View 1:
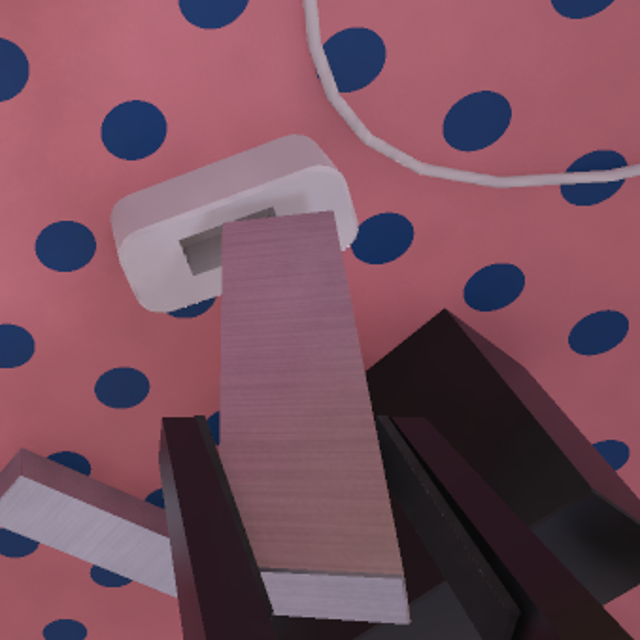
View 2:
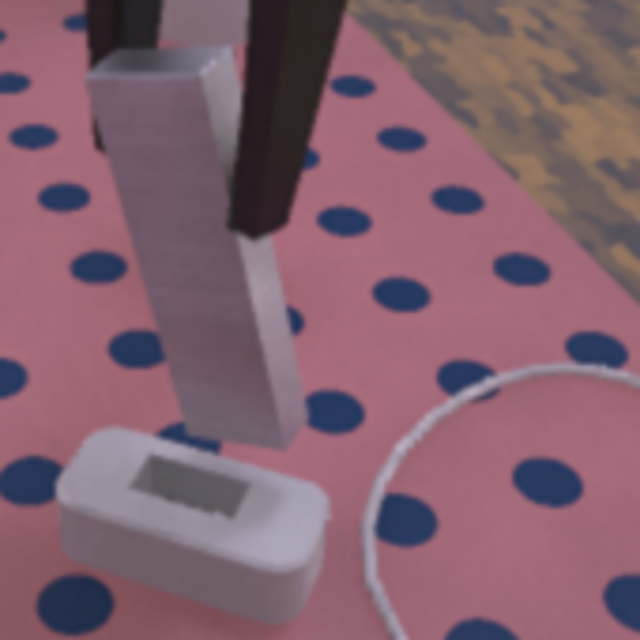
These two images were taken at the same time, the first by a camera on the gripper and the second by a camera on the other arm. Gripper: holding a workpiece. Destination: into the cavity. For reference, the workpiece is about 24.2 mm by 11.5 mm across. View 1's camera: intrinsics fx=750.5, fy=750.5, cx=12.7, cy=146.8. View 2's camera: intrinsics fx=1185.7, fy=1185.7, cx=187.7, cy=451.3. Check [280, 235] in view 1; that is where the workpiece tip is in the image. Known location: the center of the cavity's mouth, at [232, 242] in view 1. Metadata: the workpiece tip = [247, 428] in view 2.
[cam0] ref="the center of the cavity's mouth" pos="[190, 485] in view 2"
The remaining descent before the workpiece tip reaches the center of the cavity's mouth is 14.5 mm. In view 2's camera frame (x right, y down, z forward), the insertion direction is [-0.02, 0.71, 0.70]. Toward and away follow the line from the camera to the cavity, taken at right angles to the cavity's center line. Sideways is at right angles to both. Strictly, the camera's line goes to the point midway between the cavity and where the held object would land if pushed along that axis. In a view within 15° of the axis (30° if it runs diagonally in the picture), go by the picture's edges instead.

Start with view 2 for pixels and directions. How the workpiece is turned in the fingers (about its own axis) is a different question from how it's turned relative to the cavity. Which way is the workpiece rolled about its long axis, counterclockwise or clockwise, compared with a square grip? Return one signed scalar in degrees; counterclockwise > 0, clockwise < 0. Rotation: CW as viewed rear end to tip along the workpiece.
19
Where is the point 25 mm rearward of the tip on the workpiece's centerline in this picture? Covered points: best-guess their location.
[224, 333]
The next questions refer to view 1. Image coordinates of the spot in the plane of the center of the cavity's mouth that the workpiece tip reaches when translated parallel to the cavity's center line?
[261, 203]
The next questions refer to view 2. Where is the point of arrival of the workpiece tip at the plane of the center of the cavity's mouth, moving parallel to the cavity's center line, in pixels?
[244, 474]
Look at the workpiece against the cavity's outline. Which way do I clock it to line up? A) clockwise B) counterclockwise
B
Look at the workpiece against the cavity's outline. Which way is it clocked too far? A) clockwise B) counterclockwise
A
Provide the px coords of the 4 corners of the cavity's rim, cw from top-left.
[150, 453], [251, 483], [233, 520], [128, 488]
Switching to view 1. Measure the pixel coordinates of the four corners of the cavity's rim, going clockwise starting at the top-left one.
[178, 240], [273, 206], [285, 243], [193, 276]
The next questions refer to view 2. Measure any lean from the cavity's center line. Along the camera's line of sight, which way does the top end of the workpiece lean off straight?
Away from the camera
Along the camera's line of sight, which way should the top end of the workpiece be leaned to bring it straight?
Toward the camera
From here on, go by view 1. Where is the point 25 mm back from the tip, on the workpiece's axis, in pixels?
[287, 310]
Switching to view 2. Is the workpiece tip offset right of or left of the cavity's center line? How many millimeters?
right, 12.1 mm
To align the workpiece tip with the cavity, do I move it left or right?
left
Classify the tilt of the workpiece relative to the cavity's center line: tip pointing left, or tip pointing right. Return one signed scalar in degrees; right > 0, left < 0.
14
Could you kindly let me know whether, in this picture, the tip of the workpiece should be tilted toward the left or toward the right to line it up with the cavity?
The tip should be tilted toward the left.
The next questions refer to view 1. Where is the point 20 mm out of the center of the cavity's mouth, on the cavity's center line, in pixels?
[254, 289]
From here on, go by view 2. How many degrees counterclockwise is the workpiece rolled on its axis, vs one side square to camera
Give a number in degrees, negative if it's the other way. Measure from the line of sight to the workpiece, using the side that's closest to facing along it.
-35
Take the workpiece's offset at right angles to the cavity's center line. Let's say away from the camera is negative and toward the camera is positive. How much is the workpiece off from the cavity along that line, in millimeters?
-4.3 mm
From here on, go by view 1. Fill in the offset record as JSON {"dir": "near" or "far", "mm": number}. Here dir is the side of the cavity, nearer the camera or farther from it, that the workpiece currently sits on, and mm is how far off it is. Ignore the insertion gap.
{"dir": "near", "mm": 6.8}
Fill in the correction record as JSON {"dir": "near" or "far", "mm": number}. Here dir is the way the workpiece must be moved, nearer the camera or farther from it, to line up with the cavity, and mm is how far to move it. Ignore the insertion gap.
{"dir": "far", "mm": 6.8}
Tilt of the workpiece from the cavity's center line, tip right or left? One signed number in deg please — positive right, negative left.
15
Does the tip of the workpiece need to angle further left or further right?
Further left
